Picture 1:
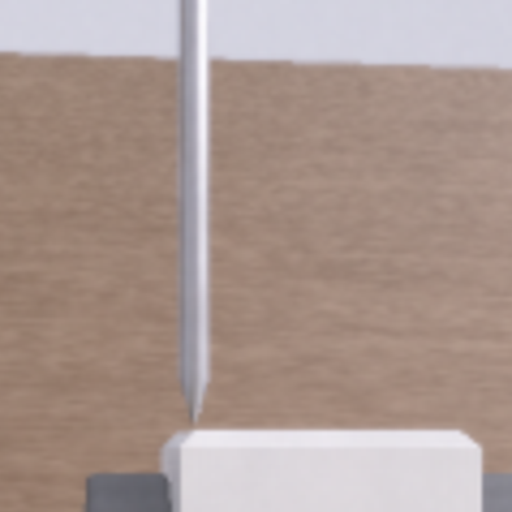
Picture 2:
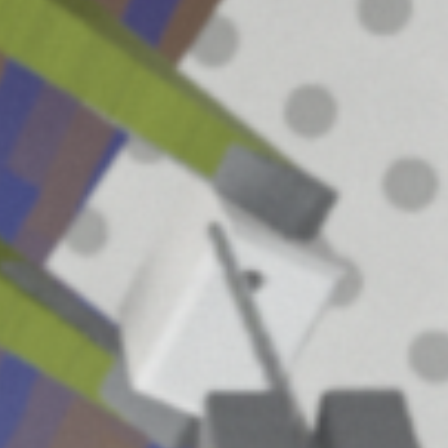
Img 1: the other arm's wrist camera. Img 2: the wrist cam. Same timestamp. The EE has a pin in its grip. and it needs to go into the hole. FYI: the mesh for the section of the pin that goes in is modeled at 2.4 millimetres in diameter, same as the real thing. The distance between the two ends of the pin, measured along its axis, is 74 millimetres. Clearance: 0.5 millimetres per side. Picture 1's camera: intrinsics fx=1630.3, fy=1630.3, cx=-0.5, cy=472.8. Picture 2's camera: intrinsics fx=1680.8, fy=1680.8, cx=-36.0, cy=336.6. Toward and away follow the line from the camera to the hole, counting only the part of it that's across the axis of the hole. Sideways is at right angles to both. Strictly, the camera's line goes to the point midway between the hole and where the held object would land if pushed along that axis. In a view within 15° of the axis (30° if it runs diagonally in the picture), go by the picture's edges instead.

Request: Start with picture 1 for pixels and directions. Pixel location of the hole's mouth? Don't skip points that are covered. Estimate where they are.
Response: [237, 431]
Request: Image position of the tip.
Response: [194, 423]
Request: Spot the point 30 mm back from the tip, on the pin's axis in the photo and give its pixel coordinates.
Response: [194, 45]
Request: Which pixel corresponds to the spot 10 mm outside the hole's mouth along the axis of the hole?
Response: [237, 313]
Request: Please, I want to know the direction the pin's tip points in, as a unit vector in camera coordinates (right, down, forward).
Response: [0.00, 1.00, 0.01]
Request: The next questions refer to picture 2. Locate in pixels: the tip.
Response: [210, 222]
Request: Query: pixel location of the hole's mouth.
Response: [252, 281]
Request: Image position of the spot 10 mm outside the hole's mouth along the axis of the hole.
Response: [265, 311]
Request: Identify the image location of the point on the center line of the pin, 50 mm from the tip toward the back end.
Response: [282, 394]
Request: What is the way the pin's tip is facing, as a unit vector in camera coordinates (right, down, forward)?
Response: [0.01, -0.37, 0.93]
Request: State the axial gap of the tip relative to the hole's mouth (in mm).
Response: 0.5 mm
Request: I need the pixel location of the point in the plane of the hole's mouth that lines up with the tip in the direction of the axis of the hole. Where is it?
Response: [210, 220]
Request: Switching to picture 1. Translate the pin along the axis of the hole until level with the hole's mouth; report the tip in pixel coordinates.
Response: [194, 429]
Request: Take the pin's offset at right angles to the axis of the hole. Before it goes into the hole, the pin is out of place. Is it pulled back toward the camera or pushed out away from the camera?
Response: Pulled back
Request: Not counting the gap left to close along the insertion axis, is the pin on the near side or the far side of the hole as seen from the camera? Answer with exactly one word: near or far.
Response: near
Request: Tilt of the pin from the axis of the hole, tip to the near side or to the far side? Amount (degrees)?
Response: 0°
